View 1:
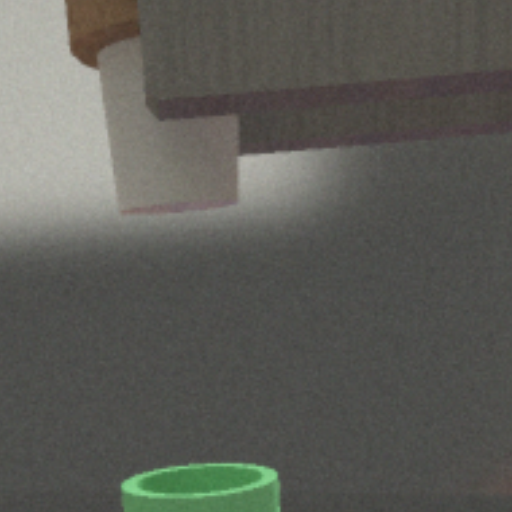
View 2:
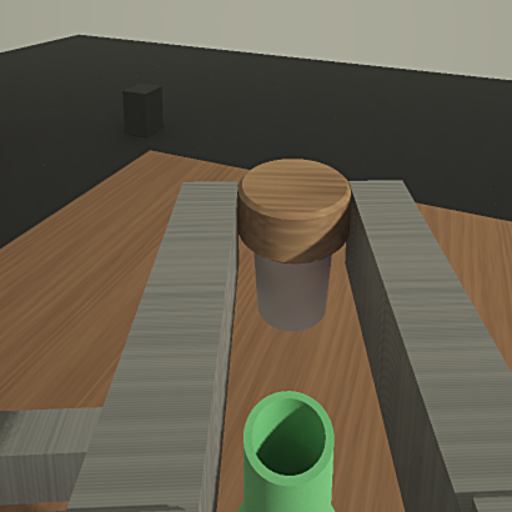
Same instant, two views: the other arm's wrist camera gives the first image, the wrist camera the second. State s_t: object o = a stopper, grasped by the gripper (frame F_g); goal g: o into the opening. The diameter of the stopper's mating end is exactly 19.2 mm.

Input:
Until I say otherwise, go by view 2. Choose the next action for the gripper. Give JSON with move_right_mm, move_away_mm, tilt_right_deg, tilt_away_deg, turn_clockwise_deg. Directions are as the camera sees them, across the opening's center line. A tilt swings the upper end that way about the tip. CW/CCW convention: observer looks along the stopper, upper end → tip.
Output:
{"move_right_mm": 0.0, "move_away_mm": -0.1, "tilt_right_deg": 0, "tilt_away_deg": 0, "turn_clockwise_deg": 0}
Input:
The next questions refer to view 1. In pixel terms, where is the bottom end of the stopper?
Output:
(178, 207)
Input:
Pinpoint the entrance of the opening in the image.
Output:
(199, 479)
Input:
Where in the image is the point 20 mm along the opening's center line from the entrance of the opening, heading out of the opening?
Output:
(189, 348)
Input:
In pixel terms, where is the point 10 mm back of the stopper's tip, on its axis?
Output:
(173, 133)
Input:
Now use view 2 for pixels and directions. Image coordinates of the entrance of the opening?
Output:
(288, 434)
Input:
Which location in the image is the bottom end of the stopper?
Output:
(291, 303)
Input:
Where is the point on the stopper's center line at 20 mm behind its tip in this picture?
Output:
(293, 231)
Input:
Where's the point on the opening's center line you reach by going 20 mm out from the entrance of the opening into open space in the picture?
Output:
(290, 370)
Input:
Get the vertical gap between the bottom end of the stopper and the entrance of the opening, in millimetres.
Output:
40.0
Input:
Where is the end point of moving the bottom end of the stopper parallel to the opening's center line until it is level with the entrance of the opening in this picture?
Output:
(288, 433)
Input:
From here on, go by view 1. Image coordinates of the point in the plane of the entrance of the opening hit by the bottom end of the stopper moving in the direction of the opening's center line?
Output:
(198, 479)
